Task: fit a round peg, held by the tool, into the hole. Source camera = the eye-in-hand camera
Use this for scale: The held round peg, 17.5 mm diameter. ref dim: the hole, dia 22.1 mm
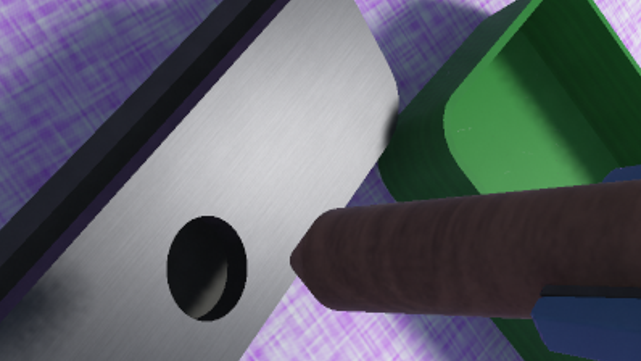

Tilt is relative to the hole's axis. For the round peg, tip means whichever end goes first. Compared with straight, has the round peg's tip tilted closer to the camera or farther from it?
Farther from the camera.
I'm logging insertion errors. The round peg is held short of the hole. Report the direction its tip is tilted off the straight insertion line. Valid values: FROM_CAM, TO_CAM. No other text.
FROM_CAM
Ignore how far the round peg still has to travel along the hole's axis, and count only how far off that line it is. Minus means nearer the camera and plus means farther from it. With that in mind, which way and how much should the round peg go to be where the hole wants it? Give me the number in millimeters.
+3 mm
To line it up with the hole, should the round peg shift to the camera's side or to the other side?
the other side
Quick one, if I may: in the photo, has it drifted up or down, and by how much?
Up, 2 mm
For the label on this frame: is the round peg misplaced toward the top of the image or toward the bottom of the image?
Top
